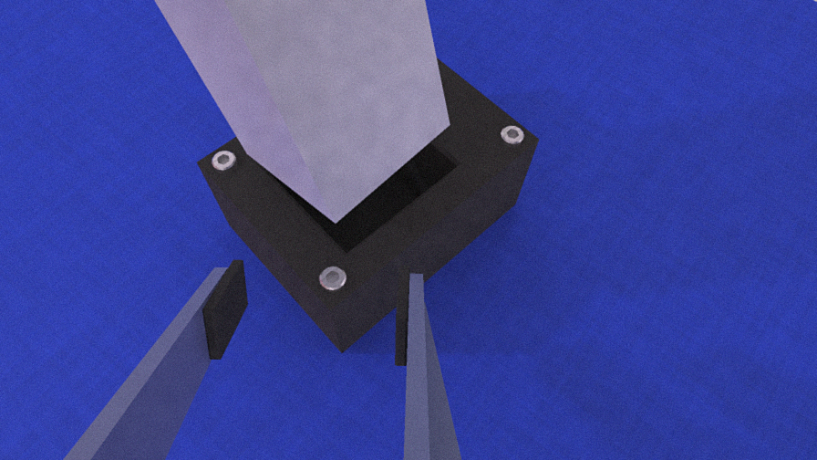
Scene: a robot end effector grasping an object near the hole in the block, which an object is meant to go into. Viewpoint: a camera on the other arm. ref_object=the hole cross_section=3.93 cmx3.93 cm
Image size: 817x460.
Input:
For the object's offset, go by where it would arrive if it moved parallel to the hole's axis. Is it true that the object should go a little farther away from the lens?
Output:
Yes

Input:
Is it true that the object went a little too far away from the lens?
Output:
No

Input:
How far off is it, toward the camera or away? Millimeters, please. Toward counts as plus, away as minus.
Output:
+1.4 mm

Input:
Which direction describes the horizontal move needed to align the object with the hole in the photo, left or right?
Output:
Right

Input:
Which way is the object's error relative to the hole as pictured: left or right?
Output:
Left

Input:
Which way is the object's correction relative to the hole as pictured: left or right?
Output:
Right

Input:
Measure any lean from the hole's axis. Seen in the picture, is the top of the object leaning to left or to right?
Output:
left

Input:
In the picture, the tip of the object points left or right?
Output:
right

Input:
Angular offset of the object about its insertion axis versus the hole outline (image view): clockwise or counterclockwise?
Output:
counterclockwise

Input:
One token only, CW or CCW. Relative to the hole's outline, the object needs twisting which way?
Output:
CW

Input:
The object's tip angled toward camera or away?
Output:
toward

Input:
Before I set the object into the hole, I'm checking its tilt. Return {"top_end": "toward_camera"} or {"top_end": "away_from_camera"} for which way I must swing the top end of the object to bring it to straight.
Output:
{"top_end": "toward_camera"}

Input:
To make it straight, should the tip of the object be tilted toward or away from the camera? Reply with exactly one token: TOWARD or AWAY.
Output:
AWAY
